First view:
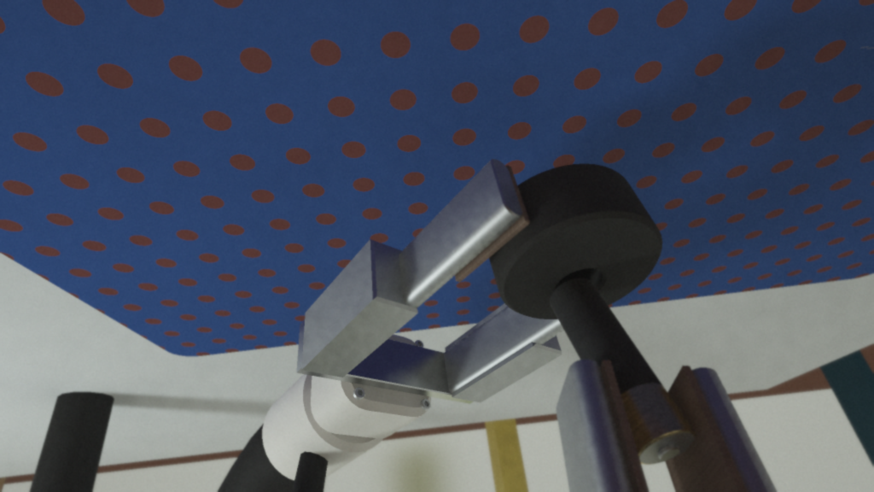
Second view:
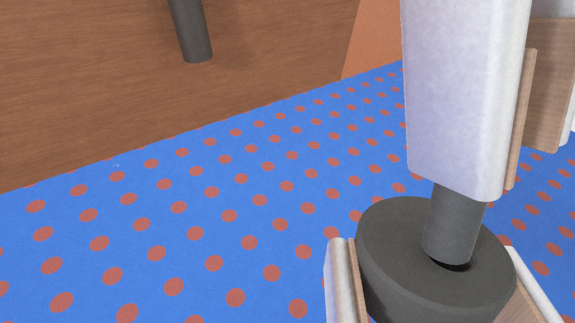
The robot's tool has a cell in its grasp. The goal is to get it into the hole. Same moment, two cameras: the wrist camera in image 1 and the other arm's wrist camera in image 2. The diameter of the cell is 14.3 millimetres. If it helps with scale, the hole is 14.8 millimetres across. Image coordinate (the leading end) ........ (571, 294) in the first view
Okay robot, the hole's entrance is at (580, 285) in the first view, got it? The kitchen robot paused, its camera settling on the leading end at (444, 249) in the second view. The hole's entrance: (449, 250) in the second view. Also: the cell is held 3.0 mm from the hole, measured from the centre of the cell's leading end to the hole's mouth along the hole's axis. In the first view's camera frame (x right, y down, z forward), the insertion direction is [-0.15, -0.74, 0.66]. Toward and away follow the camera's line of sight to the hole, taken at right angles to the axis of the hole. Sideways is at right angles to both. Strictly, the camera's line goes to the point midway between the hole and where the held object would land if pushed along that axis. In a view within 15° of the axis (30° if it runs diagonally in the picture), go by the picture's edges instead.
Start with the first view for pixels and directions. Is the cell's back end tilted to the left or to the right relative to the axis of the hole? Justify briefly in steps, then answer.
Leading end at (571, 294)
50 mm back along its center line: (667, 449)
If it were straight, that would be at (643, 465)
The difference has a component of 28.0 px to the right
At about 4.54 px/mm, that's 28.0 / 4.54 = 6.2 mm
Its back end leans asin(6.2 / 50) = 7° that way, so its leading end points to the left
Final answer: Right

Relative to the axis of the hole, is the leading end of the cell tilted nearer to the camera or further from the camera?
Further

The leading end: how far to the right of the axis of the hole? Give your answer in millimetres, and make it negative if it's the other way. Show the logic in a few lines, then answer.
Leading end at (571, 294), hole at (580, 285)
Gap along the axis ≈ 3.0 mm
Pushed straight in, it lands at (568, 286)
Its miss has a component of 11.6 px to the left
Scale that way ≈ 3.32 px/mm
Offset = 11.6 / 3.32 = 3.5 mm
Final answer: -3.5
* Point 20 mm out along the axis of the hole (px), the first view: (605, 341)
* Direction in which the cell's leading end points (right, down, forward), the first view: [-0.20, -0.62, 0.76]
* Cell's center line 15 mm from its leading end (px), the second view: (455, 209)
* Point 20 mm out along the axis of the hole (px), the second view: (471, 205)
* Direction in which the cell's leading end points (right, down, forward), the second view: [0.01, 0.91, 0.42]
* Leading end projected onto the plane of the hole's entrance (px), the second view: (441, 255)

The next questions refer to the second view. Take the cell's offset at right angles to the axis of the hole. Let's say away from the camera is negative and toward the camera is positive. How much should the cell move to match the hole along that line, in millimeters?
-3.7 mm
